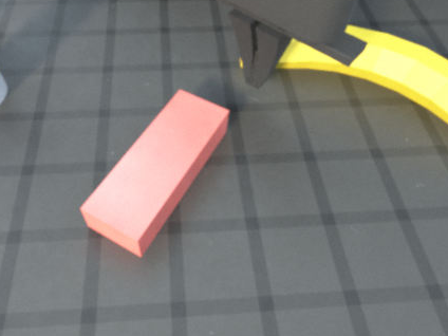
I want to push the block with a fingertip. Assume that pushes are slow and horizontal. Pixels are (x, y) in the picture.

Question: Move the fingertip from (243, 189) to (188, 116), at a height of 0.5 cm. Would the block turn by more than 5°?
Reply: Yes
